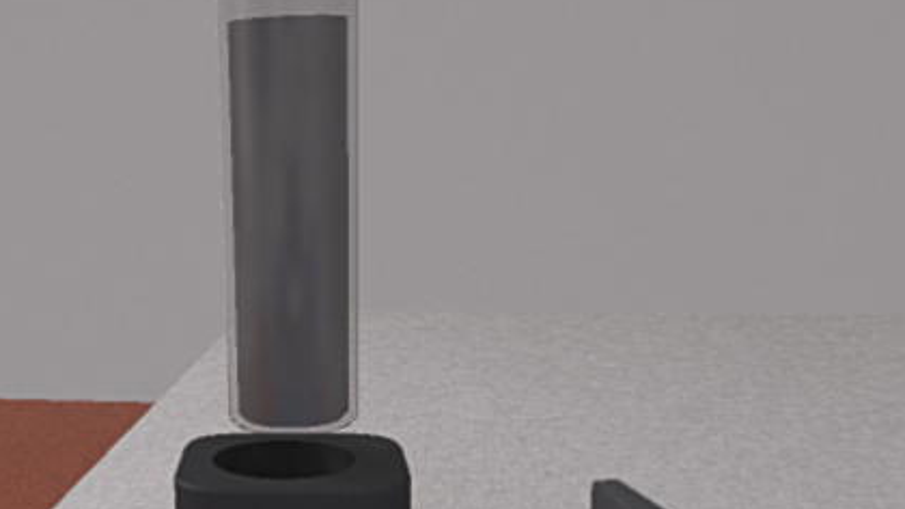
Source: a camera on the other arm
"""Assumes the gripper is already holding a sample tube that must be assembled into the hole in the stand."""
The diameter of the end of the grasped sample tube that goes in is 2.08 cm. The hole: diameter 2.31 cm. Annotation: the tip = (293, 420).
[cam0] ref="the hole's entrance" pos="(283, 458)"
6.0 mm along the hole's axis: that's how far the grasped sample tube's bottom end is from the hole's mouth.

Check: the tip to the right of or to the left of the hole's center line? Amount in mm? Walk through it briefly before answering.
Tip at (293, 420), hole at (283, 458)
Gap along the axis ≈ 6.0 mm
Pushed straight in, it lands at (293, 456)
Its miss has a component of 10.2 px to the right
Scale that way ≈ 6.2 px/mm
Offset = 10.2 / 6.2 = 1.6 mm
Final answer: Right, 1.6 mm
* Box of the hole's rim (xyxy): [212, 440, 355, 479]
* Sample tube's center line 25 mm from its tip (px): (291, 264)
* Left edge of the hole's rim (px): (212, 458)
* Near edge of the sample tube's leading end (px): (293, 436)
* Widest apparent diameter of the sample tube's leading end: 116 px
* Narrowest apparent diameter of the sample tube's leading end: 29 px
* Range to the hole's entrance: 19.2 cm
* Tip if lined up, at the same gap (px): (283, 422)
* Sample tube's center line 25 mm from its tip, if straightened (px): (293, 264)
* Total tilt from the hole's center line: 1°
